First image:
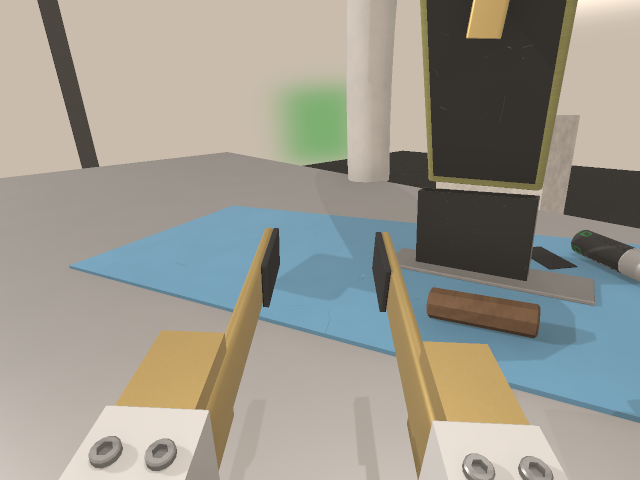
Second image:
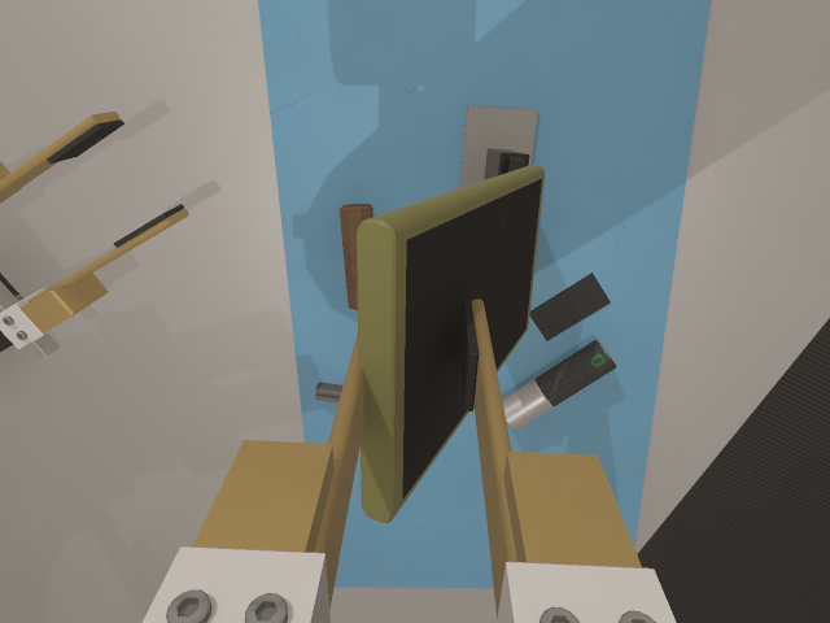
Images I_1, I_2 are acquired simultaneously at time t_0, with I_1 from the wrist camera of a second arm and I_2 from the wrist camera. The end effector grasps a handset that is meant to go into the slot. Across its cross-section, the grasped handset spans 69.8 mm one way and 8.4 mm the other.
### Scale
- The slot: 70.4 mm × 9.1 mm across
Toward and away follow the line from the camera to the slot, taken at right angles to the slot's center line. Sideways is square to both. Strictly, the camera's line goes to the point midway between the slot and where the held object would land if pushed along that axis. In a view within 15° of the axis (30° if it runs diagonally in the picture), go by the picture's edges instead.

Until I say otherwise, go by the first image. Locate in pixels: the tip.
[482, 182]

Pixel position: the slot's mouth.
[475, 192]

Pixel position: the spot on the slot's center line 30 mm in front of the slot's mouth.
[479, 145]

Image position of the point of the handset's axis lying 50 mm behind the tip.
[486, 110]

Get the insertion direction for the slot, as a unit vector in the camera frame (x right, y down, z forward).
[0.05, 0.94, 0.34]

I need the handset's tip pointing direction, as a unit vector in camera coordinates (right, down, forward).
[0.23, 0.73, 0.64]

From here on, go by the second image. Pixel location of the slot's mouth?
[504, 244]

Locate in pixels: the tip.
[526, 253]

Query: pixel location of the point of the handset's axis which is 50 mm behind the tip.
[488, 287]

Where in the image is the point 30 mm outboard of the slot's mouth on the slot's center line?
[515, 261]

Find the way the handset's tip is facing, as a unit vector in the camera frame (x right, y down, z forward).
[0.43, -0.32, 0.85]

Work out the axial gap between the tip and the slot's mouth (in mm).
5.3 mm

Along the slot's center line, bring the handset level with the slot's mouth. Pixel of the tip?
[524, 250]

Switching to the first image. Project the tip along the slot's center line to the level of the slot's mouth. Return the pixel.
[481, 190]

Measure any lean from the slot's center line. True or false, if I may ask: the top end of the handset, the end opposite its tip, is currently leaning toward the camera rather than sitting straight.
True

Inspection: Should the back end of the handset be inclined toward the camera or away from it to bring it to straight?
The back end should be inclined 24° away from the camera.

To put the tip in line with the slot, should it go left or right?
left

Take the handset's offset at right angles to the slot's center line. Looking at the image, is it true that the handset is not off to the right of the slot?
No

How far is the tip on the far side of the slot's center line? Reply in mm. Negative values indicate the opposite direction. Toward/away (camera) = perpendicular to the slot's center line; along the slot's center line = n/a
7.9

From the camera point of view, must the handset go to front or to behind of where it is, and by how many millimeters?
To front, 7.9 mm

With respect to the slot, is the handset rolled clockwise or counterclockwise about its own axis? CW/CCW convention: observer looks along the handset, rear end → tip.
counterclockwise

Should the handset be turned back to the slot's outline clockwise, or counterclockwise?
clockwise

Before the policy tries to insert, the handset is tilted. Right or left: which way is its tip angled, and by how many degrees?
Right, 2 degrees

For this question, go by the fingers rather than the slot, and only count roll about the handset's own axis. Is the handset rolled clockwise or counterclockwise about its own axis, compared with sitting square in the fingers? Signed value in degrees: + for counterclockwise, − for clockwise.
0

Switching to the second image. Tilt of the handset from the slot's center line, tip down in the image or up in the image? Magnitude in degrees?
up, 1 degree
